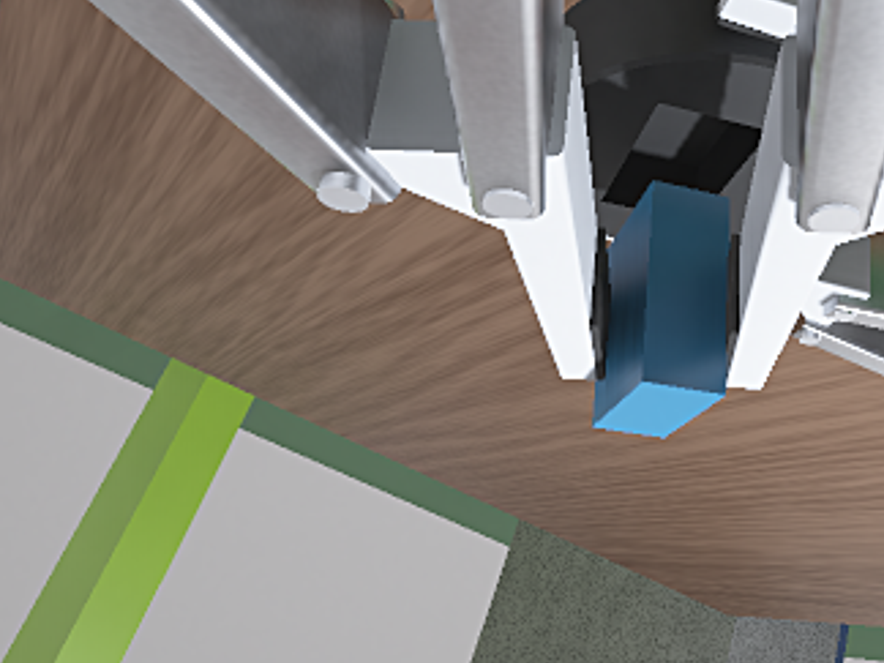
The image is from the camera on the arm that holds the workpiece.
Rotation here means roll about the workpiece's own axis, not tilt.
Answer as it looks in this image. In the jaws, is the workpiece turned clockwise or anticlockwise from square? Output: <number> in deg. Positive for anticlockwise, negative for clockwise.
-19
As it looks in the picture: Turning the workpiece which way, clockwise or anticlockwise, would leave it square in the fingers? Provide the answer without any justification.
Anticlockwise
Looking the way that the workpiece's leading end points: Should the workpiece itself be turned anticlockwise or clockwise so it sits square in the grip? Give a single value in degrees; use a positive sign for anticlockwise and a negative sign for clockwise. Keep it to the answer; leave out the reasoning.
19
